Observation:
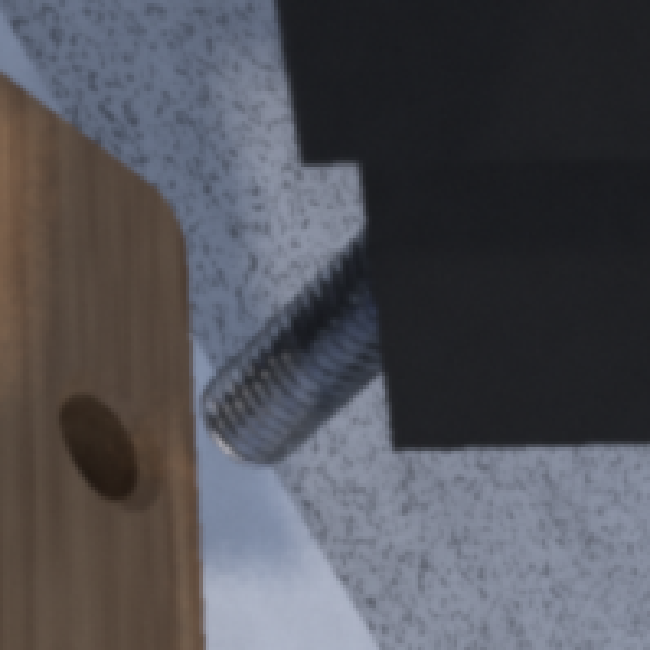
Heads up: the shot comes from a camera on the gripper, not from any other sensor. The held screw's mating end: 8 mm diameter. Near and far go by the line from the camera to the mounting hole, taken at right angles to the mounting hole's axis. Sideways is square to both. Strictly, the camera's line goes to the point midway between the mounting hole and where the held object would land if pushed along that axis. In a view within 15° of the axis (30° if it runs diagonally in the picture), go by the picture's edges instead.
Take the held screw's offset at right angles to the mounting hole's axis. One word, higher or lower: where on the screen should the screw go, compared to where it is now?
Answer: higher

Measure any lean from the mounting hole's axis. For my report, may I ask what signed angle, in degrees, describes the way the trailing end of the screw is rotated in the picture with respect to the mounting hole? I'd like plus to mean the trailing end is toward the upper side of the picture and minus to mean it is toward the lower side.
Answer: +13°

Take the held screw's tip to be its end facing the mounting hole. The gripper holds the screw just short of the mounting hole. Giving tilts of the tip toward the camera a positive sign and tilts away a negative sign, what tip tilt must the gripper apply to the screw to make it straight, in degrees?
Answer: +13°

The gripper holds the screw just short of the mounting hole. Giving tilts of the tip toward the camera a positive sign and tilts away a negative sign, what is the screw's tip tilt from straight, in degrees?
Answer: -13°
